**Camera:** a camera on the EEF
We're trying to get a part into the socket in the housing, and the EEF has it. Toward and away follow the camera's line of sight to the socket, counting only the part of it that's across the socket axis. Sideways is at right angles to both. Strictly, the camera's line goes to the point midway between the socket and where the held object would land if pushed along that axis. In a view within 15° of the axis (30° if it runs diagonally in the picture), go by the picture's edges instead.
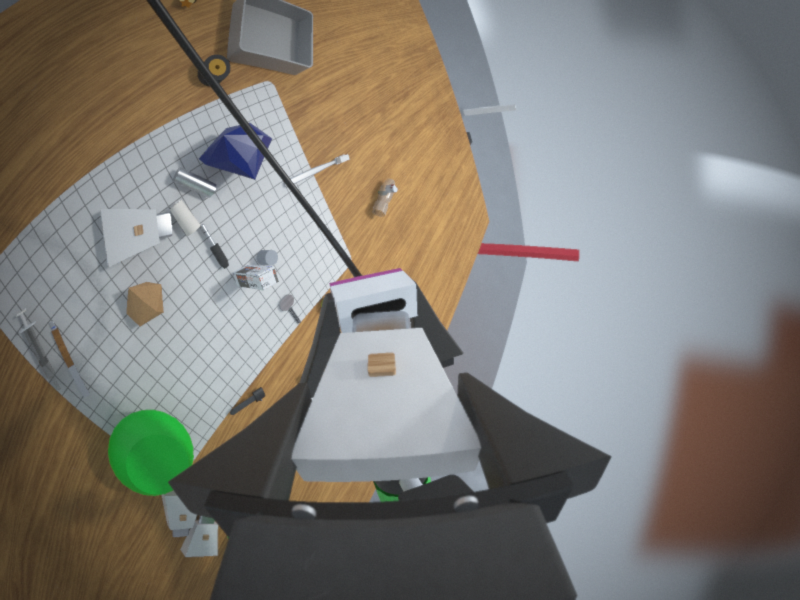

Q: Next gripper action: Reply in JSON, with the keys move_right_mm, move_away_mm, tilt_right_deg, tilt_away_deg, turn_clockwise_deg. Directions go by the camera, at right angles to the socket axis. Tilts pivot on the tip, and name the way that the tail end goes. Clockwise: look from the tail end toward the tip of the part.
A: {"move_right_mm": 1.1, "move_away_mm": -1.7, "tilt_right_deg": 17, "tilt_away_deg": 2, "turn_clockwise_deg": -1}
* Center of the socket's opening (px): x=379, y=309
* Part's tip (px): x=381, y=316
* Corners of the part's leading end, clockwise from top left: x=354, y=314, x=407, y=310, x=407, y=319, x=355, y=323
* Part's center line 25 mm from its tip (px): x=382, y=352
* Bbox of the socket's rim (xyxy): [350, 296, 406, 322]
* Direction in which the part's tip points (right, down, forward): [-0.07, -0.56, 0.83]
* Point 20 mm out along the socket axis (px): x=392, y=330
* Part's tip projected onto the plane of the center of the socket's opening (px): x=378, y=313
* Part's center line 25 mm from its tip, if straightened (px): x=398, y=345
